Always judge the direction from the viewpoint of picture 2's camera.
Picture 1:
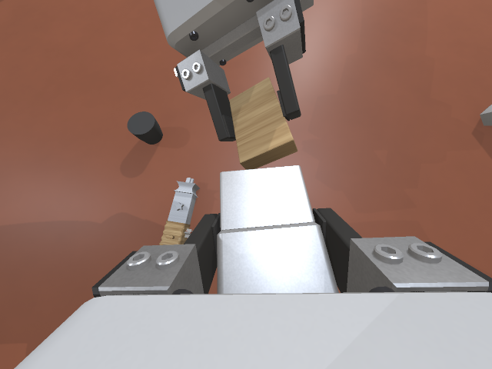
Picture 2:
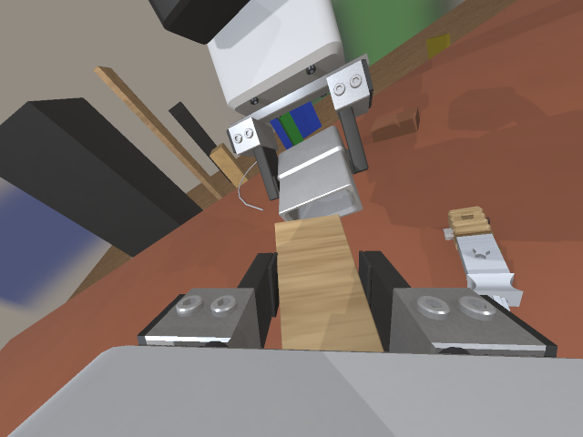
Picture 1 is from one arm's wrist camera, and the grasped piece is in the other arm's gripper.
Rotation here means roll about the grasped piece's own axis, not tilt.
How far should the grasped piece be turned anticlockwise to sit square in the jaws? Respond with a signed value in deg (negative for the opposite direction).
0
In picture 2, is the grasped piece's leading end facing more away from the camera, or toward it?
Away
